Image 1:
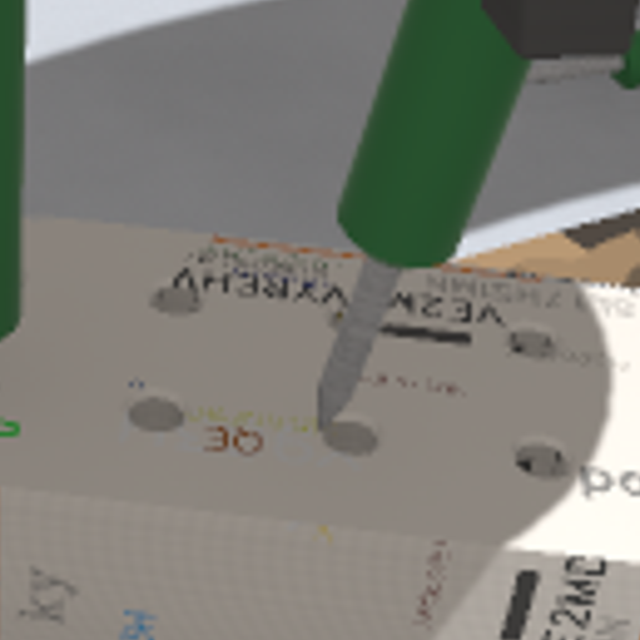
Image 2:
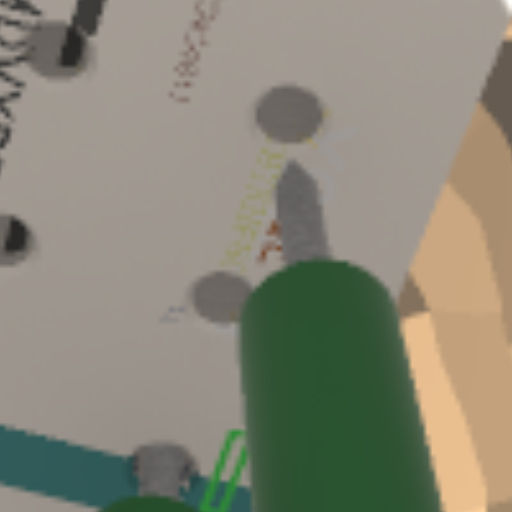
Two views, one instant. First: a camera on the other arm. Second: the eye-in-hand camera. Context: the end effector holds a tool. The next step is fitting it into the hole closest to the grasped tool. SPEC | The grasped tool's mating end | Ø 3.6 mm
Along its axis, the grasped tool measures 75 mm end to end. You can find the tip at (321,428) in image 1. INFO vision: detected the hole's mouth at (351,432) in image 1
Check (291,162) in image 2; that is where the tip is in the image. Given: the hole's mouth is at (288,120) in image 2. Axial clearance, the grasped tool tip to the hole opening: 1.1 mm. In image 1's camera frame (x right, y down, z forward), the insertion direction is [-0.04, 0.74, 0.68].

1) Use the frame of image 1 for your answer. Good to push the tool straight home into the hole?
Not yet. Swing the tool's back end 9° left and 3° to the far side, pivoting on its tip. Shift the tool 3 mm right and 1 mm to the far side. Then push it straight in.
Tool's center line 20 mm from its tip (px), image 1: (377,281)
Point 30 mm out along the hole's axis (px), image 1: (392,184)
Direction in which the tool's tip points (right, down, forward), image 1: [-0.18, 0.66, 0.73]
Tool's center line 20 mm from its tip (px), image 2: (310,282)
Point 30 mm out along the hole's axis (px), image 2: (271,350)
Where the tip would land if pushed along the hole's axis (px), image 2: (292,155)
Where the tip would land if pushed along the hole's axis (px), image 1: (319,436)
